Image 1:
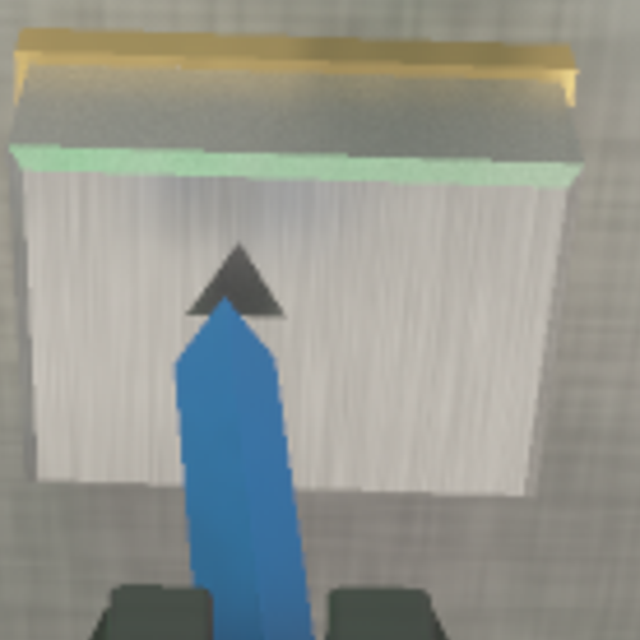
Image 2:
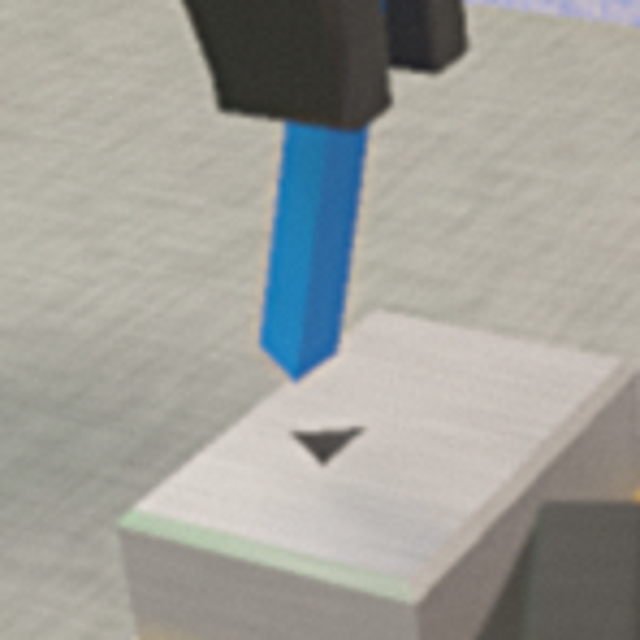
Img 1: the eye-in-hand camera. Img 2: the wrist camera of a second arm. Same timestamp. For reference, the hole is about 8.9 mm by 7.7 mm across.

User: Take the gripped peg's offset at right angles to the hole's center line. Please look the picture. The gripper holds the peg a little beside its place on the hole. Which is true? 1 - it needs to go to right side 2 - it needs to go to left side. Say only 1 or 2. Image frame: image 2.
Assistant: 1

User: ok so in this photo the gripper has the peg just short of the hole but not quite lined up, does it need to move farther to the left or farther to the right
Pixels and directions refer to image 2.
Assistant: farther to the right

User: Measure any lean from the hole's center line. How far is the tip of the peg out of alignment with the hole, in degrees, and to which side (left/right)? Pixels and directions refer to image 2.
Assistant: 13 degrees, left
